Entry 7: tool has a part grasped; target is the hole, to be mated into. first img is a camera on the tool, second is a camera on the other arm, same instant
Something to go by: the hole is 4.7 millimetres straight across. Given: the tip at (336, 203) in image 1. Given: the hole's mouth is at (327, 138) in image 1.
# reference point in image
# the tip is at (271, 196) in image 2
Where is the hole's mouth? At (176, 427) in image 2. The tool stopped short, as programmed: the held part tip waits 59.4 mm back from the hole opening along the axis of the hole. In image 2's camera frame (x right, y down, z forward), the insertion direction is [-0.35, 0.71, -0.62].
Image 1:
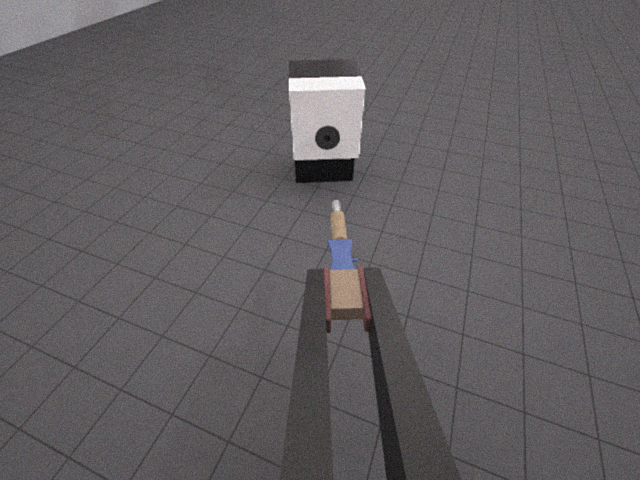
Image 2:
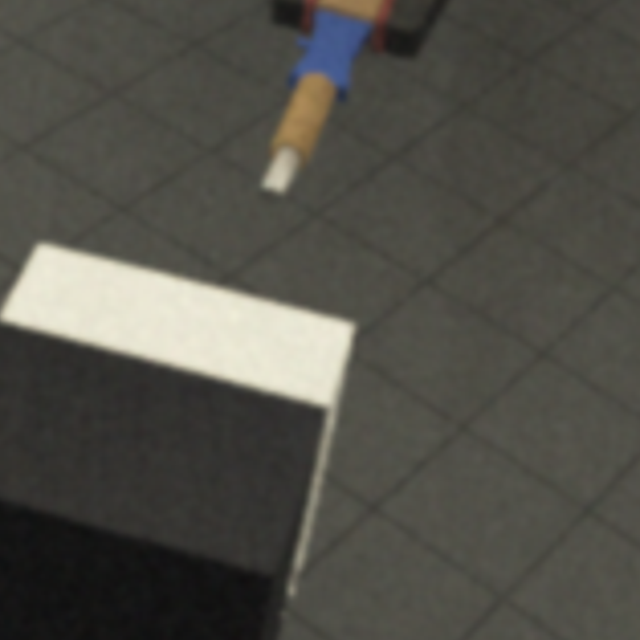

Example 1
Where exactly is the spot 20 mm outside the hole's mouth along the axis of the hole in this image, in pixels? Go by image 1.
(330, 156)

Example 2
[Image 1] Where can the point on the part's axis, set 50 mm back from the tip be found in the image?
(343, 275)

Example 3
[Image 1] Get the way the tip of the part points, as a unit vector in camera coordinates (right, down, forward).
[-0.02, -0.66, 0.75]

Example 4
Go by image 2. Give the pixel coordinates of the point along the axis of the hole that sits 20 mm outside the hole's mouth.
(212, 338)

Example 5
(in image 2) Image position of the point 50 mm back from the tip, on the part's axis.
(344, 24)

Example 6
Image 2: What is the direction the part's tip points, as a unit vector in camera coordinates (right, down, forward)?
[-0.38, 0.76, -0.53]

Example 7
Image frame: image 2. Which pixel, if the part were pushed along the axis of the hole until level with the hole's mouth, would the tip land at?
(175, 437)

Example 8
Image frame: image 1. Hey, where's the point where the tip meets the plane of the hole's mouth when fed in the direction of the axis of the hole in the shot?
(327, 141)

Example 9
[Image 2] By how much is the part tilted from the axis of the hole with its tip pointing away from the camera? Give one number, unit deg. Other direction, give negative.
+6

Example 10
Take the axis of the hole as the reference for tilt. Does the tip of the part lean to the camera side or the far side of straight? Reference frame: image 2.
It leans to the far side, by 6°.

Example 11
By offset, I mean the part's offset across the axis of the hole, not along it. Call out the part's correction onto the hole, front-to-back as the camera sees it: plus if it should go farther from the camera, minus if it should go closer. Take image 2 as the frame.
-2 mm

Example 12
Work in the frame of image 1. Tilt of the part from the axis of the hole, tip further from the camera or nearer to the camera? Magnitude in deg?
Further, 6 degrees

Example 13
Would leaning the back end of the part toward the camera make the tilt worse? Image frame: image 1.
Yes
